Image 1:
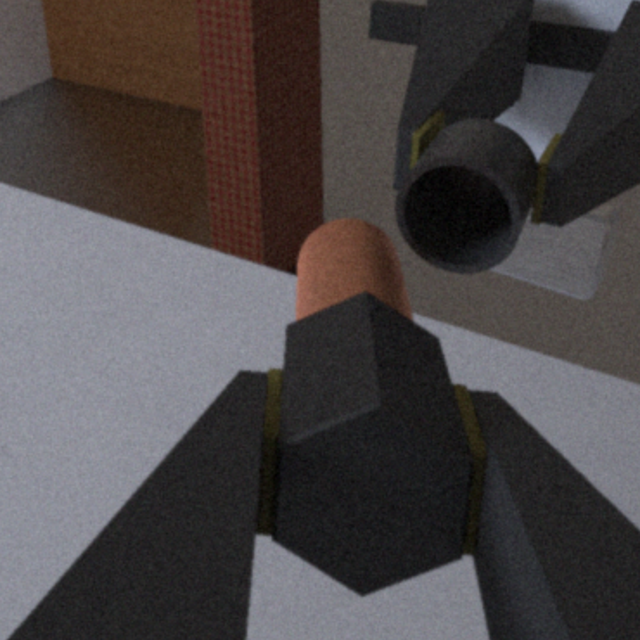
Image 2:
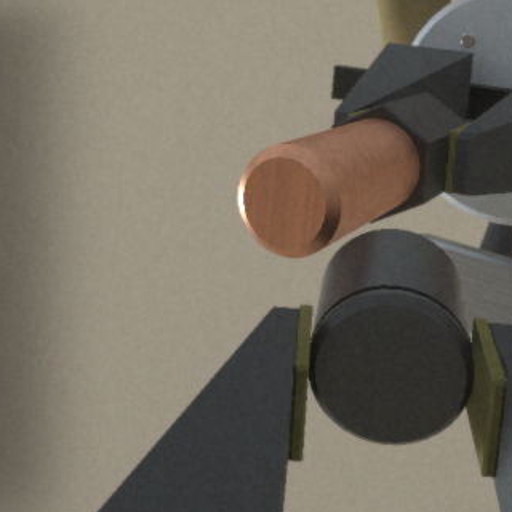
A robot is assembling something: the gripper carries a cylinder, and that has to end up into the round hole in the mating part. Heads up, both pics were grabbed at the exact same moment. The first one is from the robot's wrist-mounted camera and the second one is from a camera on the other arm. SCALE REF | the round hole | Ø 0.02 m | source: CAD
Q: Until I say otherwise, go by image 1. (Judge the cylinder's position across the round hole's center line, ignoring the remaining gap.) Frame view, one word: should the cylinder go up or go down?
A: up
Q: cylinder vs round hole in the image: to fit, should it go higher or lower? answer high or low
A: high
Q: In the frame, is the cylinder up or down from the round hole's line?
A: It's down from the line in the frame.
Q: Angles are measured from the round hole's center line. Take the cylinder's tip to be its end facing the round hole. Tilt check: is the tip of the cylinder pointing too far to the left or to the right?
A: left
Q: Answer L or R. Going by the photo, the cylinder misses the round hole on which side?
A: L
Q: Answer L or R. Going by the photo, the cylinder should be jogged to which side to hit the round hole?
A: R
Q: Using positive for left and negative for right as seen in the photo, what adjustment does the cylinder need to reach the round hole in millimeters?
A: -19.5 mm
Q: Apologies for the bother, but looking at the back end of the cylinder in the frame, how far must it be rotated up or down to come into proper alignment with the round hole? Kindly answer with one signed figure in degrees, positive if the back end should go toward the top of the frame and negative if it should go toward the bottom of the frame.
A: -6.5°
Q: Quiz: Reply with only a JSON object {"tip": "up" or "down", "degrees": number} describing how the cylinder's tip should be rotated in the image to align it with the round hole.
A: {"tip": "up", "degrees": 6.5}
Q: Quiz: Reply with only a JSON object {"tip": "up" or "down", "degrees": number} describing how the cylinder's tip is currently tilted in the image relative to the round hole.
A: {"tip": "down", "degrees": 6.5}
